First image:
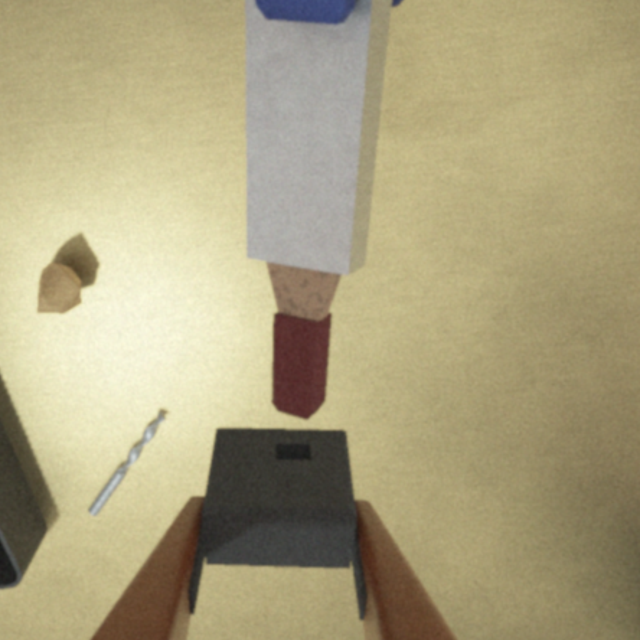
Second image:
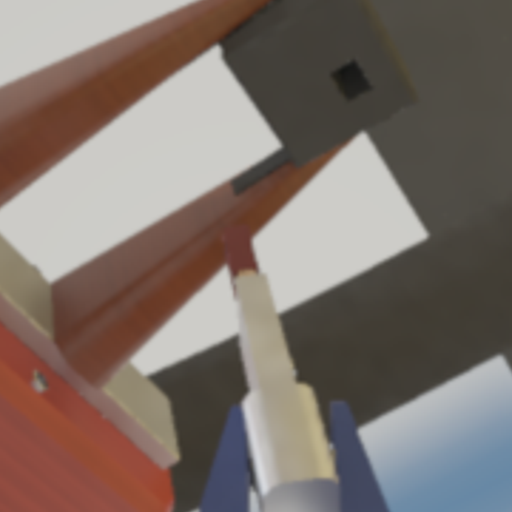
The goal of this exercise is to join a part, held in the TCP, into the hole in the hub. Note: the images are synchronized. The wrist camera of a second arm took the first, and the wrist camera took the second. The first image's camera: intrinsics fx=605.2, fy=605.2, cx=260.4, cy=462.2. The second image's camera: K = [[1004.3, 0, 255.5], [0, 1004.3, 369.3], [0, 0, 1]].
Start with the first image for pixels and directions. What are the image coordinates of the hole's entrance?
(293, 450)

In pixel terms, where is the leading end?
(298, 411)

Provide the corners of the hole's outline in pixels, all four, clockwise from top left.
(276, 442), (310, 443), (310, 459), (275, 458)

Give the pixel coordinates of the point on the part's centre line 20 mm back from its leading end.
(304, 278)

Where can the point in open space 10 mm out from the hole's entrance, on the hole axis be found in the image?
(294, 413)

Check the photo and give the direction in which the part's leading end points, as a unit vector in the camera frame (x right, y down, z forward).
[-0.01, 0.83, 0.55]

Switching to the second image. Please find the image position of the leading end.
(235, 237)

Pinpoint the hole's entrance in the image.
(351, 81)

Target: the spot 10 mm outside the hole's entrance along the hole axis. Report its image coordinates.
(358, 106)

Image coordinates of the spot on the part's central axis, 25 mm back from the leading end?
(255, 319)

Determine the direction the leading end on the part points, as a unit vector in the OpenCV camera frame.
[-0.15, -0.66, 0.74]

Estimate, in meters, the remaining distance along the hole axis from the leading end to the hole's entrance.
0.0301 m

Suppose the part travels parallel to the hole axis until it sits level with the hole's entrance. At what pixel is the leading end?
(228, 151)

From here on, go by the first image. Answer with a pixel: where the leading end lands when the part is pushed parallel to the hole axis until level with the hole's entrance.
(292, 548)

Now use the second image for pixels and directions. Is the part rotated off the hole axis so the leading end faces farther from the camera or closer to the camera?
farther

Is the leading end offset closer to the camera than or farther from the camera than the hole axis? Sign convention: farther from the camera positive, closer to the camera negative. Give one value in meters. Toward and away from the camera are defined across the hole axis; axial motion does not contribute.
0.0104

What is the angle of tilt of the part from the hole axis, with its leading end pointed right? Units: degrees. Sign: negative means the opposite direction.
-5

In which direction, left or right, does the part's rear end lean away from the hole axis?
right

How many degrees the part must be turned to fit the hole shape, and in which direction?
29° counterclockwise

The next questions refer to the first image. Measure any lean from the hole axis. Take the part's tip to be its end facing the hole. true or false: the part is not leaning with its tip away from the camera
true

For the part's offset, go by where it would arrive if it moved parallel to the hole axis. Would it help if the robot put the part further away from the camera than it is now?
Yes
